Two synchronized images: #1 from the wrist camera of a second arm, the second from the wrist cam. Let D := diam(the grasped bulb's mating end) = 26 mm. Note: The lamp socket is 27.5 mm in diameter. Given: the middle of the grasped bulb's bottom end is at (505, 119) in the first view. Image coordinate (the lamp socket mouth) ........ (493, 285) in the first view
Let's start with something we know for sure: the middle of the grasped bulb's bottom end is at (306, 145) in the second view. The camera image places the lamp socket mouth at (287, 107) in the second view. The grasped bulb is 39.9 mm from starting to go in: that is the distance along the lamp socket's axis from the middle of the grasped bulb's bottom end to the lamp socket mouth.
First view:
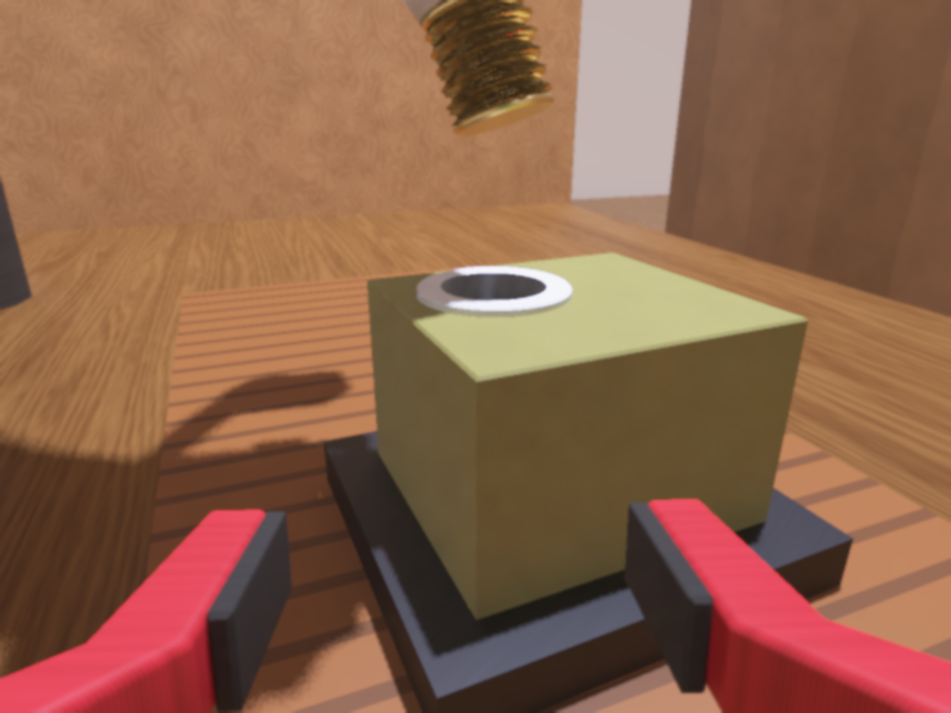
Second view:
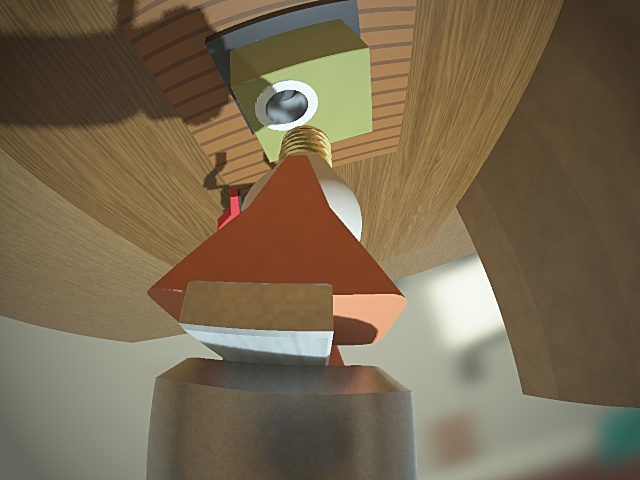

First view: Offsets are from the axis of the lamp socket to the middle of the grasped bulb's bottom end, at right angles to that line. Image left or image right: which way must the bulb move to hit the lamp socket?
Image left
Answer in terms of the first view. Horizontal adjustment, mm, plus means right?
-2.2 mm
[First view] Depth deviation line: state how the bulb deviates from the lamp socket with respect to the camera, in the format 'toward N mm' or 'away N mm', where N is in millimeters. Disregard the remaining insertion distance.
away 4.2 mm
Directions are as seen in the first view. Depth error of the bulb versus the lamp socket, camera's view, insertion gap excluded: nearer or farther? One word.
farther
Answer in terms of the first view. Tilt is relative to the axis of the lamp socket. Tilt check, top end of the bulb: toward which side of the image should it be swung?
Right
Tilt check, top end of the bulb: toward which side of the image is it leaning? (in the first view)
Left
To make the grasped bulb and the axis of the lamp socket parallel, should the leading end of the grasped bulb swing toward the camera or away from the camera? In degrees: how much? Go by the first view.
Away, 9 degrees
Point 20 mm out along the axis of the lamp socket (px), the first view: (494, 206)
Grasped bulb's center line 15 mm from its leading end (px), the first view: (486, 55)
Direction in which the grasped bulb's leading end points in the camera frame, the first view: [0.30, 0.93, 0.20]
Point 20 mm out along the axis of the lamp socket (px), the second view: (293, 127)
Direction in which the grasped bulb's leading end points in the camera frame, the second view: [0.00, -0.80, 0.61]
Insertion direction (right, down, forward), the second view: [-0.25, -0.88, 0.39]
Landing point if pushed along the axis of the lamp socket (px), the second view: (291, 102)
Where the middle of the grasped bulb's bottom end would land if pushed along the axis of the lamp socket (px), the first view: (502, 281)
